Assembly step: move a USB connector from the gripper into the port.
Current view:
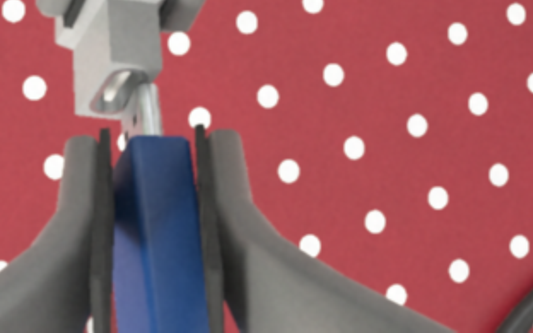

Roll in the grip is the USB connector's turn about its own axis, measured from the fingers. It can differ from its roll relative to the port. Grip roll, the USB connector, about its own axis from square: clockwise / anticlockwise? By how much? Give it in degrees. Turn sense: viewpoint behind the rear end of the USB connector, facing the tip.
clockwise, 17°

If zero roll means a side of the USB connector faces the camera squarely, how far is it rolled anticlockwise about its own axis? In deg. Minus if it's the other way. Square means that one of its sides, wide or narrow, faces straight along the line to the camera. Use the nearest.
-18

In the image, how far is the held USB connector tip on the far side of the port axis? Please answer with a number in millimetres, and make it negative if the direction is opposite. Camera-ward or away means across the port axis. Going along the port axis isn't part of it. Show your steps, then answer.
Tip at [138, 100], port at [118, 92]
Gap along the axis ≈ 0.2 mm
Pushed straight in, it lands at [138, 98]
Its miss has a component of 8.0 px further from the camera
Scale that way ≈ 4.57 px/mm
Offset = 8.0 / 4.57 = 1.8 mm
Final answer: 1.8

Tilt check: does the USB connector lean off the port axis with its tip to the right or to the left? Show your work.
Tip at [138, 100]
20 mm back along its center line: [159, 281]
If it were straight, that would be at [151, 280]
The difference has a component of 8.4 px to the right
At about 10.11 px/mm, that's 8.4 / 10.11 = 0.8 mm
Its rear end leans asin(0.8 / 20) = 2° that way, so its tip points to the left
Final answer: left

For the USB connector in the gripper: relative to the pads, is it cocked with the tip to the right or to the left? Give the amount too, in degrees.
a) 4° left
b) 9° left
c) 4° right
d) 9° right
a

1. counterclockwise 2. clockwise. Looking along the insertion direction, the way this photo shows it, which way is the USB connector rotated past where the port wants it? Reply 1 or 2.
1

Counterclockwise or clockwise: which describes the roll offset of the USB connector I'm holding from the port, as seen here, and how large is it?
Counterclockwise, 6°.

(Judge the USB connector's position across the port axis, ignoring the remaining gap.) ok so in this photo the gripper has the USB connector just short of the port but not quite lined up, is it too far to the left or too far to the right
too far to the right

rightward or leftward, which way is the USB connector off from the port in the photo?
rightward

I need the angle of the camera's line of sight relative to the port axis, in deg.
61°

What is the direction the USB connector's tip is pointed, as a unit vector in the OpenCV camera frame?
[-0.11, -0.78, 0.62]

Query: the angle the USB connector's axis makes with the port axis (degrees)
3°
